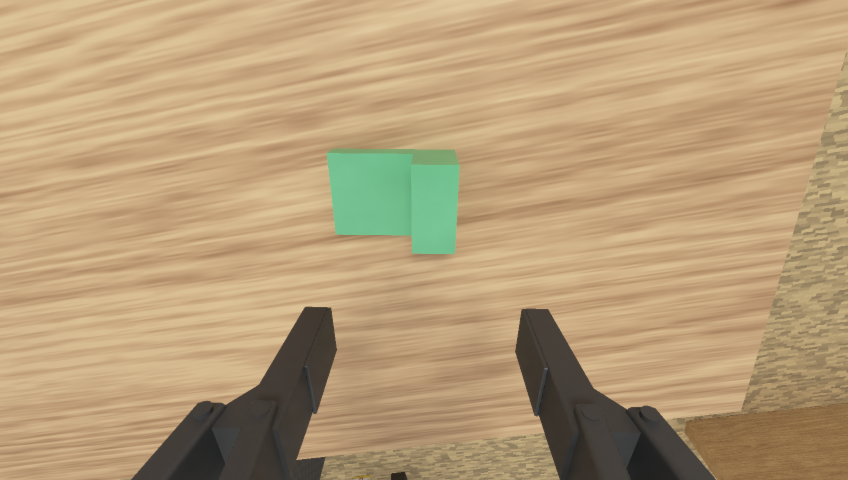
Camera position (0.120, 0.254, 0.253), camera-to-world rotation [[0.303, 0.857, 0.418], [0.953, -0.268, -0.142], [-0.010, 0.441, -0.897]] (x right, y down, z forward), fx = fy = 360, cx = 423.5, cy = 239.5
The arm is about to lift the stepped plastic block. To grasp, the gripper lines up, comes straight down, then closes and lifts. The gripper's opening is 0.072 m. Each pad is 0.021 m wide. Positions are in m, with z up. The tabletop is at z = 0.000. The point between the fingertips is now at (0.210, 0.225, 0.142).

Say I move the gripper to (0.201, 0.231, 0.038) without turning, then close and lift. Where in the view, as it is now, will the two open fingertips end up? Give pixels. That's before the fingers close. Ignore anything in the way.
(375, 209) and (488, 210)

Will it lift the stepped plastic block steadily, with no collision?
Yes.

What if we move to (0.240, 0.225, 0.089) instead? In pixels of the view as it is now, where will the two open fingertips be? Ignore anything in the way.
(378, 307) and (507, 308)

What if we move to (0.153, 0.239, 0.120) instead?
(320, 166) and (513, 167)
